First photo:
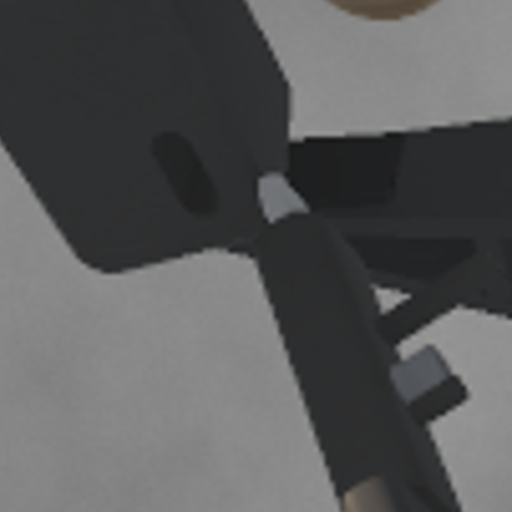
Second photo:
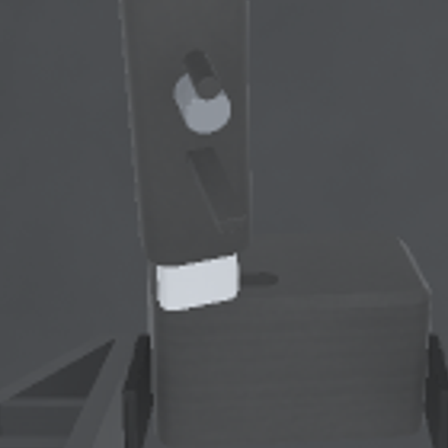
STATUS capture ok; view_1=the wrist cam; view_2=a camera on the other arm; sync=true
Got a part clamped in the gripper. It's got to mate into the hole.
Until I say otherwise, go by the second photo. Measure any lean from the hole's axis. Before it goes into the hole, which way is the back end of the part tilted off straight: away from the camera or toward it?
The back end is tilted 17° toward the camera.

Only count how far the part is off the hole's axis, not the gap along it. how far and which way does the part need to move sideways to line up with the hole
3.6 mm right

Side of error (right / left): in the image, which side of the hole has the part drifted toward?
Left

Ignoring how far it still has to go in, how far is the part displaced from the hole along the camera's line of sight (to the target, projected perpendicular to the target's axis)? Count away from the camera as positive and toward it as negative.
-7.4 mm

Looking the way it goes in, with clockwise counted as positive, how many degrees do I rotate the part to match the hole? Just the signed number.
+10

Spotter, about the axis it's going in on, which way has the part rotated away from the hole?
Counterclockwise

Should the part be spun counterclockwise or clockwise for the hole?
Clockwise
